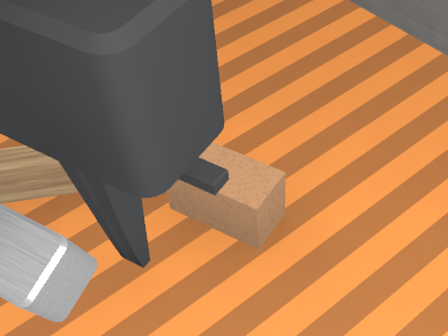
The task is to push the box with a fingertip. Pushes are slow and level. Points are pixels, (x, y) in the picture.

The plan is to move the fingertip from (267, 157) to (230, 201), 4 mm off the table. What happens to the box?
It slides along with almost no turn.
